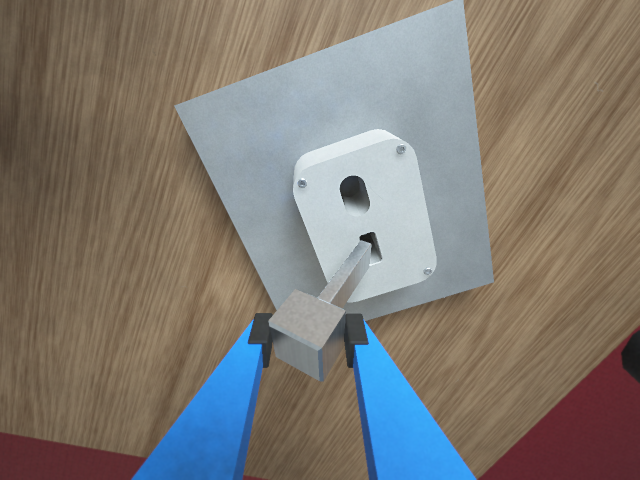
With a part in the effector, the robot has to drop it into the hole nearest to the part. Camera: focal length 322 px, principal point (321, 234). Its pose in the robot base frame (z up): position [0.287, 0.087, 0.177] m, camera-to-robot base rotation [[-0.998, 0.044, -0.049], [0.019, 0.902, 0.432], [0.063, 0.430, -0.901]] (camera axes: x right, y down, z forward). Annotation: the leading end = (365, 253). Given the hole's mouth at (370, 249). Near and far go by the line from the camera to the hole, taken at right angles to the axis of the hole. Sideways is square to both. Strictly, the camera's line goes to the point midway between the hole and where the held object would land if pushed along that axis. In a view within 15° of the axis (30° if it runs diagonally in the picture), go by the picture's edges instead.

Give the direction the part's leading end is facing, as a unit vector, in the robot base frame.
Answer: [-0.56, -0.19, -0.81]

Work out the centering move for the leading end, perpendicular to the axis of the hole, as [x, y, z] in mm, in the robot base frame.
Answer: [-3.8, 1.3, 0.0]

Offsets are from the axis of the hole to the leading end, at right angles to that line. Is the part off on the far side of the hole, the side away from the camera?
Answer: No

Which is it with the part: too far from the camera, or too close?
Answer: Too close to the camera, 3 mm.

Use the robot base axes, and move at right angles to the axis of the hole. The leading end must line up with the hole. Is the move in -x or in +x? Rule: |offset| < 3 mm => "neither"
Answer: -x

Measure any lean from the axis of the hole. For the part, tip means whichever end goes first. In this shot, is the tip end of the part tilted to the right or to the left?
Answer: It's tilted to the right.

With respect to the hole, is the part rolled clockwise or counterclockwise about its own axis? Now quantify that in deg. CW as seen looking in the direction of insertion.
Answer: clockwise, 20°

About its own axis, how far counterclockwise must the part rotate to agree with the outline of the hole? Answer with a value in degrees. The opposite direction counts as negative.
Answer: 20

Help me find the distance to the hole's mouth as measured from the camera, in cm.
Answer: 15.3 cm

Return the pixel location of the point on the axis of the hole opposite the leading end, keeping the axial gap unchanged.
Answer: (373, 255)

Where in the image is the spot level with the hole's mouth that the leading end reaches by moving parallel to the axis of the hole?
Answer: (363, 247)
